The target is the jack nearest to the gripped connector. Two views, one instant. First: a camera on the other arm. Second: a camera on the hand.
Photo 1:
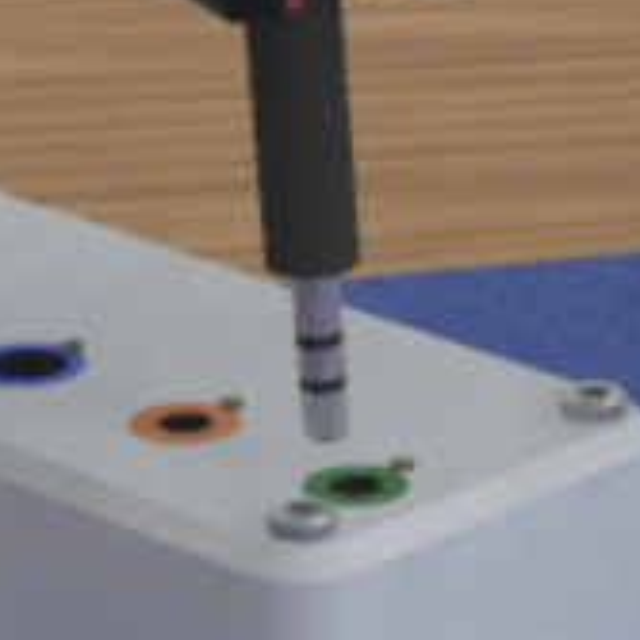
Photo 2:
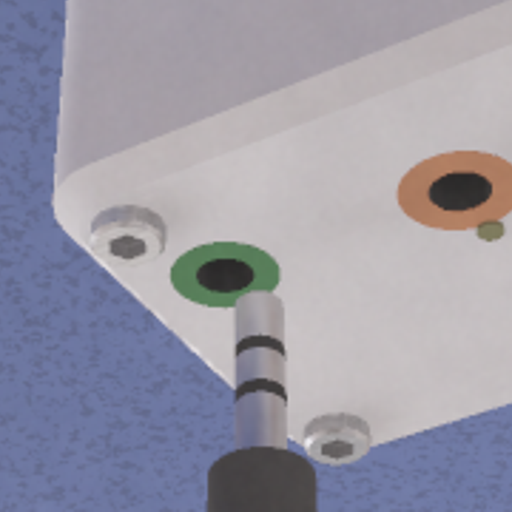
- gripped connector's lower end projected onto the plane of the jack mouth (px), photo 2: [257, 262]
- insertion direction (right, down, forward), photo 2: [-0.01, -0.66, 0.75]
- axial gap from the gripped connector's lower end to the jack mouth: 3.3 mm
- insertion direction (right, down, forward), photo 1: [0.02, 0.89, 0.45]
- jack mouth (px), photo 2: [225, 275]

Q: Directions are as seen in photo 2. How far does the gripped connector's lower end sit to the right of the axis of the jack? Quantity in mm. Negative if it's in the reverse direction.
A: 2.4

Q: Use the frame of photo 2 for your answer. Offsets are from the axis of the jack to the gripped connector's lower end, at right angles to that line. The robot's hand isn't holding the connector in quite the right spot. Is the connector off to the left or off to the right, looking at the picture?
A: It's off to the right.
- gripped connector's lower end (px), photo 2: [258, 300]
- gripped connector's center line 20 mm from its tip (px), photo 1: [306, 184]
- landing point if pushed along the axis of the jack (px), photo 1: [328, 476]
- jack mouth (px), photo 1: [355, 485]

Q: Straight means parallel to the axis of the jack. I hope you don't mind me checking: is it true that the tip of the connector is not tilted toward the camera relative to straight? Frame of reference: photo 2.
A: Yes
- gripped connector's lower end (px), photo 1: [326, 436]
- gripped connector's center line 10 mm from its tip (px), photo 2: [260, 423]

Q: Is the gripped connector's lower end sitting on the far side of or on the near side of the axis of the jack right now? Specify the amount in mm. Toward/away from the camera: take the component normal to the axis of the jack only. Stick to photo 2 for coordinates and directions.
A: 1.5 mm to the near side

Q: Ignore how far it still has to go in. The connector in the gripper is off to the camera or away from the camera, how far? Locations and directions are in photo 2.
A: To the camera, 1.5 mm.
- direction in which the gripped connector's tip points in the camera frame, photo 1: [0.06, 0.88, 0.47]

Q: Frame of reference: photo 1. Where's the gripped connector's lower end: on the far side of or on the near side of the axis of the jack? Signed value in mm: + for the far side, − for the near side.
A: 1.9

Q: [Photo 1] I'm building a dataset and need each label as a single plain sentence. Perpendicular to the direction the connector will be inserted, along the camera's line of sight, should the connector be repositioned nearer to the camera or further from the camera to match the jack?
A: It should be repositioned nearer to the camera.

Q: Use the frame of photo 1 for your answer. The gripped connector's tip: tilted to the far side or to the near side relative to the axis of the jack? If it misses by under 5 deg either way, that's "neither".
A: neither
